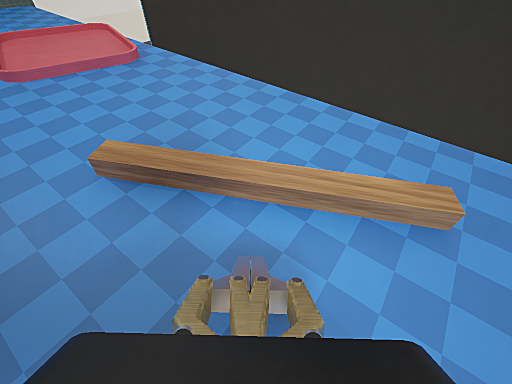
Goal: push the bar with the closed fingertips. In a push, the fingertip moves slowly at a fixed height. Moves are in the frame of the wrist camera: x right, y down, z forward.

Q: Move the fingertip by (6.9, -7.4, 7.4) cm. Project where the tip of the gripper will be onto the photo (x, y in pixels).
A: (331, 155)

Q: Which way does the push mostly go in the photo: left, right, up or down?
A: up

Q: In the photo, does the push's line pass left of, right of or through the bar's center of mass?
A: Right of it

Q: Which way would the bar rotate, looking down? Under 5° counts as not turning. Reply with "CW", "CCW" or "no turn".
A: CCW
